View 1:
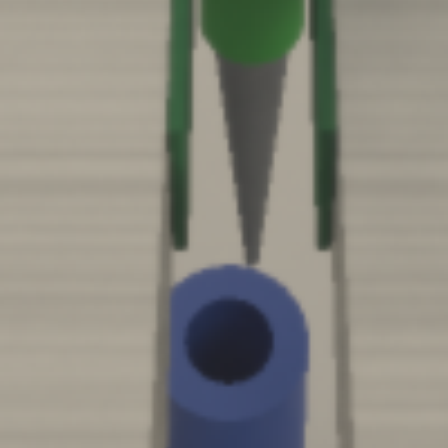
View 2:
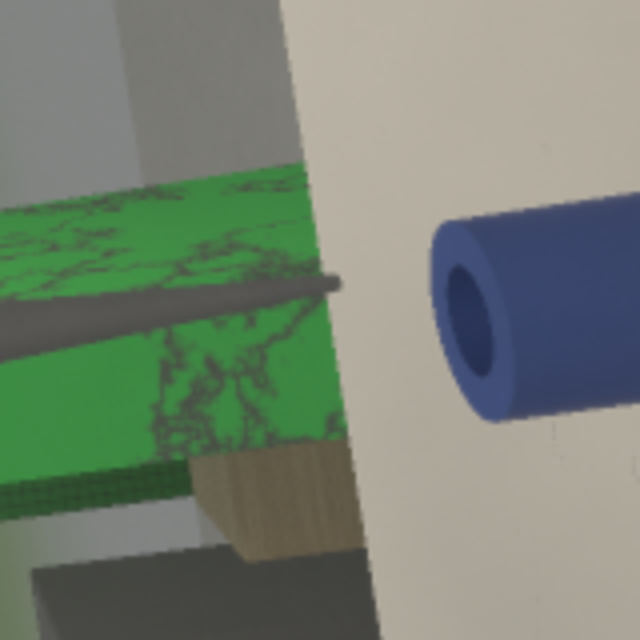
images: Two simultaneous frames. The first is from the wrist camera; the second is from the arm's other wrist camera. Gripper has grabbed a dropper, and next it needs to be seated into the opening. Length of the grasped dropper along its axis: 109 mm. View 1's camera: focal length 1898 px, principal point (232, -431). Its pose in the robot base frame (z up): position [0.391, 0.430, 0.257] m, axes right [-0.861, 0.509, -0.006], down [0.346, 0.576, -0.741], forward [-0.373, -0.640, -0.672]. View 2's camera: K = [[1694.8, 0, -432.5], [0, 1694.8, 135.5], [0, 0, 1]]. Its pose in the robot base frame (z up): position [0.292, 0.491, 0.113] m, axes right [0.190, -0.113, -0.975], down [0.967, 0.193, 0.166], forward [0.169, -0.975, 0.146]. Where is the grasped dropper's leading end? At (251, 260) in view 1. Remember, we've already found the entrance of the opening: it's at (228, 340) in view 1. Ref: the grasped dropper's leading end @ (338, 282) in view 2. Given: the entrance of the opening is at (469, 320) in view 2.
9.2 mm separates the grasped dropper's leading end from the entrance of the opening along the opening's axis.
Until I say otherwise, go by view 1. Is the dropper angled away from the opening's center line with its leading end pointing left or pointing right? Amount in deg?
0°

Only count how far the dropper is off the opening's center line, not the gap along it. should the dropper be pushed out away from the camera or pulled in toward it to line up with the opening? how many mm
pulled in toward the camera, 4 mm

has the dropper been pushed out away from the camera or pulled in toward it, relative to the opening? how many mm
pushed out away from the camera, 4 mm

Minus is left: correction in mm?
-2 mm
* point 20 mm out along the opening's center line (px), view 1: (227, 245)
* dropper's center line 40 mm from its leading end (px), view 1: (251, 38)
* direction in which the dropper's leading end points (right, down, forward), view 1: [0.01, 0.74, 0.67]
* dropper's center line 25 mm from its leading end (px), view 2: (38, 326)
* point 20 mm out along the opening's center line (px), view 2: (221, 356)
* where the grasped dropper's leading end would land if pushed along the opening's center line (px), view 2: (453, 265)
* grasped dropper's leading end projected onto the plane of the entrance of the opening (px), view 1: (251, 303)
